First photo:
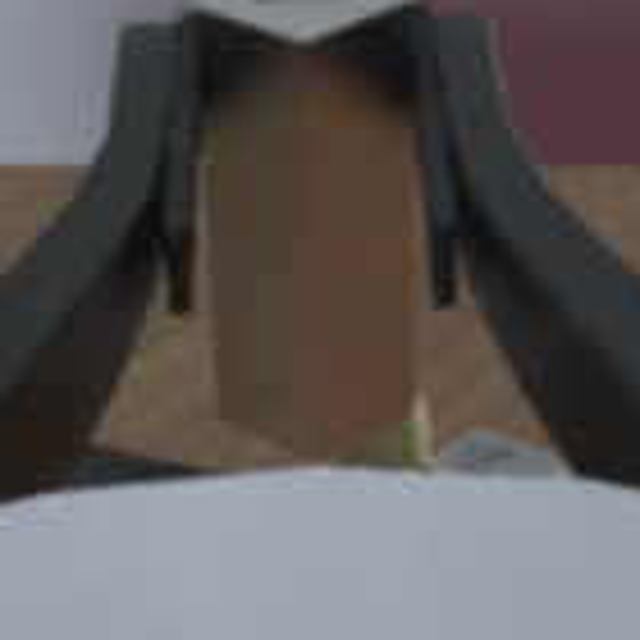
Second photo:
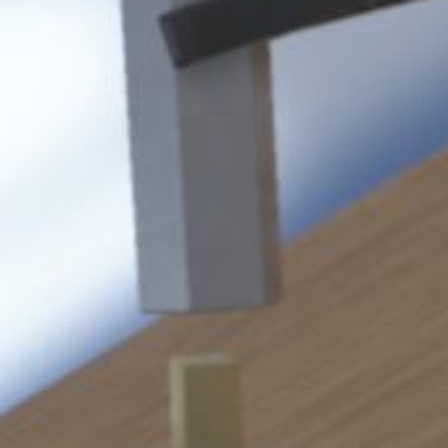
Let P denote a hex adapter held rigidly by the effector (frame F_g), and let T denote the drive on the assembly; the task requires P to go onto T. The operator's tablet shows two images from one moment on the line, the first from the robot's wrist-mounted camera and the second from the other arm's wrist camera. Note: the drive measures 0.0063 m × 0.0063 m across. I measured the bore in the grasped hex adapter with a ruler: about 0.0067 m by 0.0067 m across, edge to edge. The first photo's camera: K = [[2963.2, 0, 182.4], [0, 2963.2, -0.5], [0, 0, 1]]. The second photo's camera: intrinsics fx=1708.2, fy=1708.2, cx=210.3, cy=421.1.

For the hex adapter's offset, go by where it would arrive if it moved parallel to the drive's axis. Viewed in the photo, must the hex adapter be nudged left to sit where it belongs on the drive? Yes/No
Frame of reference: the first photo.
No

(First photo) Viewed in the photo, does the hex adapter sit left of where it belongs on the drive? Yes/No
Yes

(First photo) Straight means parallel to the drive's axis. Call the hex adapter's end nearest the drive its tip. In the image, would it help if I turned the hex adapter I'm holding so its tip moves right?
Yes

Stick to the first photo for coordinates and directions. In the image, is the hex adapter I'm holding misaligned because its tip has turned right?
No

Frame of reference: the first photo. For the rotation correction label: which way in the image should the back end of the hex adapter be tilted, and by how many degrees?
Left, 3.5°
